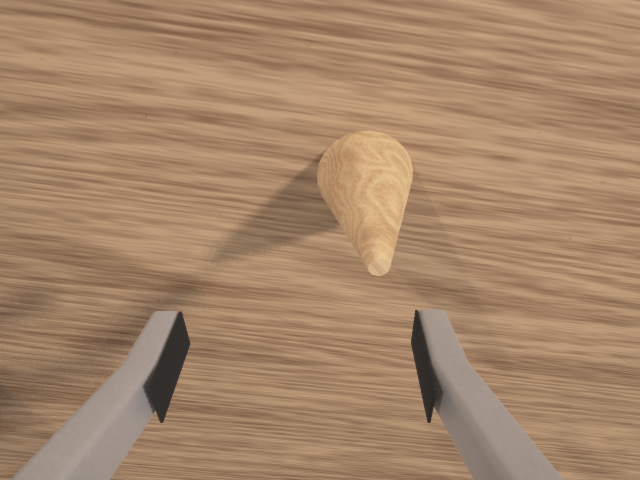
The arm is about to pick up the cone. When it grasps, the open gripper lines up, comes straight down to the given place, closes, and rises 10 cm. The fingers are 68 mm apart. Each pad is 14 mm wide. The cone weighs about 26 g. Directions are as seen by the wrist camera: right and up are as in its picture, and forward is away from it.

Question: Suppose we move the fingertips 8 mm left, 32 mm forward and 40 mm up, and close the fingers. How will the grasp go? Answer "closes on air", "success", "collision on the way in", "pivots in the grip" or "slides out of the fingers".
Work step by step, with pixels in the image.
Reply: Open fingertips: (191, 203) and (372, 201)
Their height above the table: 44 mm
Way in: a finger hits the cone at (379, 248).
Answer: collision on the way in
